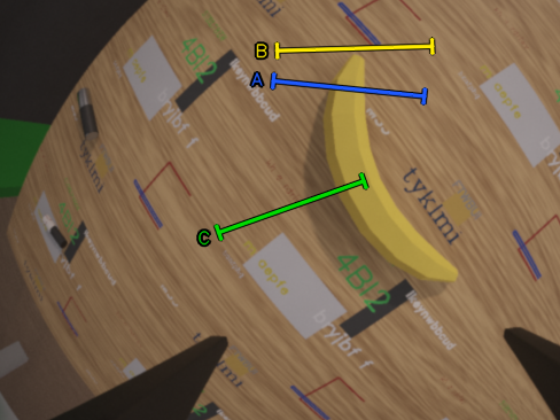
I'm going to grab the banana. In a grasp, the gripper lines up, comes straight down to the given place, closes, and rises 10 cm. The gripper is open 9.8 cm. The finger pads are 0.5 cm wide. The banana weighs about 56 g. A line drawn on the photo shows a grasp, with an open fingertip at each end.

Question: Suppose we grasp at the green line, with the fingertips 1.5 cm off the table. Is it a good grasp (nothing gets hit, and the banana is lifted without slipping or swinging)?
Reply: No
